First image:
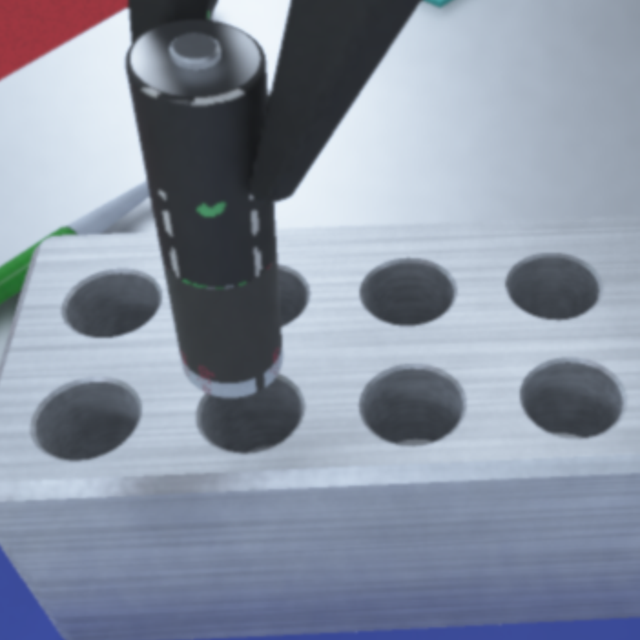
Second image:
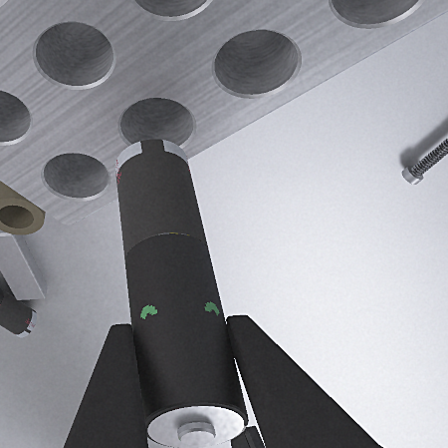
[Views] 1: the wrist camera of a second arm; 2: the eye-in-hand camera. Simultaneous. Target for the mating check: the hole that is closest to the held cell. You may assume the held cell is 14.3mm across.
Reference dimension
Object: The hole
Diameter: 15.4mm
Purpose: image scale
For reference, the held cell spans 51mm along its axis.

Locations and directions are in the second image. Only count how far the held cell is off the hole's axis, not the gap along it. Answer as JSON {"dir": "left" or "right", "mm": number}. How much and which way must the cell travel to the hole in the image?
{"dir": "right", "mm": 1.2}
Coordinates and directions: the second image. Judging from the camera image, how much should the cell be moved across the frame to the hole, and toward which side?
1.2 mm toward the right
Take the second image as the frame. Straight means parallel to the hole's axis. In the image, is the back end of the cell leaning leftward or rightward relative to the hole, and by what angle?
Rightward, 6.7°
